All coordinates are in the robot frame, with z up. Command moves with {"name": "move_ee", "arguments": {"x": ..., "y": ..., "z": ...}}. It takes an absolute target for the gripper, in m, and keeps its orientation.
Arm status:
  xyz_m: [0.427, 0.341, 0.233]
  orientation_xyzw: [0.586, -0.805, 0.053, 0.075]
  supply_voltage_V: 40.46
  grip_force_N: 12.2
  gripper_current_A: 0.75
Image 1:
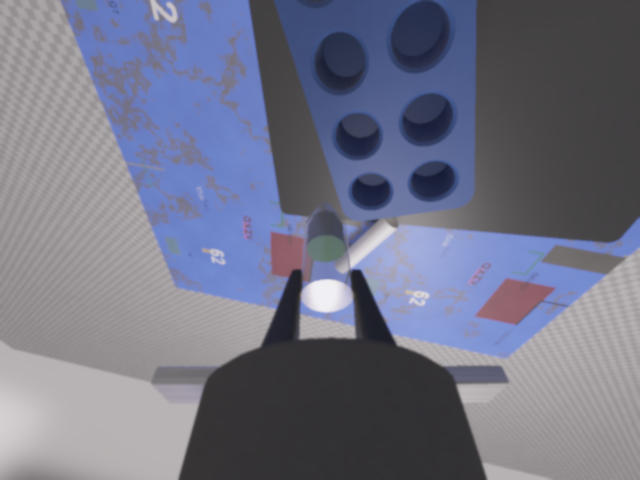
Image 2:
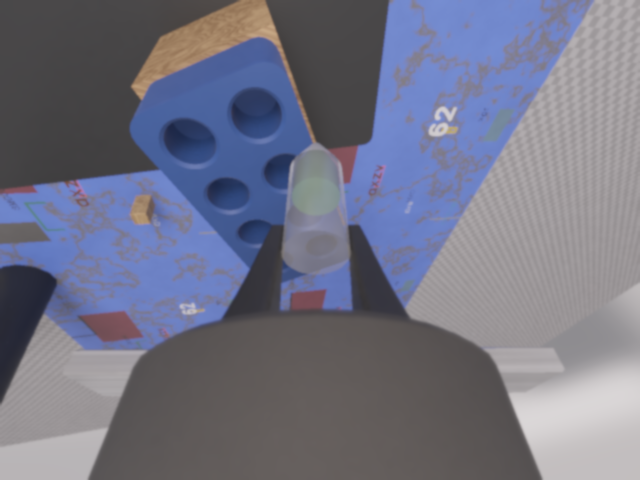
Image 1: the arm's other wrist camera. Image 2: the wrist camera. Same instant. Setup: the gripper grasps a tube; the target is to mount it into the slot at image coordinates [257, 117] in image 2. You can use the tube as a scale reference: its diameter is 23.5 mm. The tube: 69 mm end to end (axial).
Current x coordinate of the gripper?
0.427
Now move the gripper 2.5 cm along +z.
{"name": "move_ee", "arguments": {"x": 0.427, "y": 0.341, "z": 0.258}}
